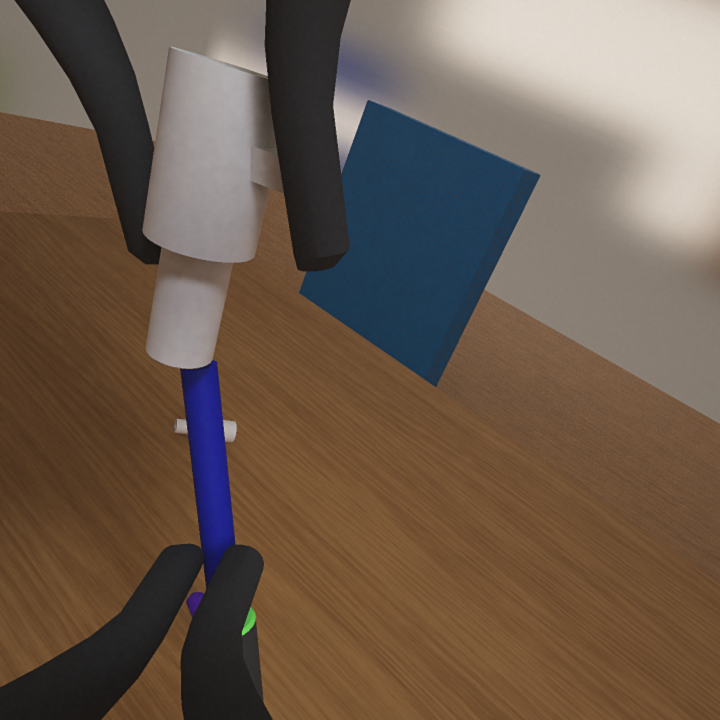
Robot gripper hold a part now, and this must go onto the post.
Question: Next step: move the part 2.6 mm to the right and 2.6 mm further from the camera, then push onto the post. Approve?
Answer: Not yet. Swing the part's rear end 15° to the left and 14° further from the camera, pivoting on its leading end. Then make that move, and guide it straight on.
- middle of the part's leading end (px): (179, 353)
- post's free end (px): (198, 364)
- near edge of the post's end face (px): (199, 369)
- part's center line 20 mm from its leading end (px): (204, 222)
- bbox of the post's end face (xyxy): [179, 359, 217, 369]
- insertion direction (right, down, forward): [0.03, 0.96, 0.27]
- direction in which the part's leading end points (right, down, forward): [-0.28, 0.87, 0.40]
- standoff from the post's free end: 2.6 mm
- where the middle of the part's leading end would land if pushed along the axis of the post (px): (181, 371)
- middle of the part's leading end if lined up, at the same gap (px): (196, 347)
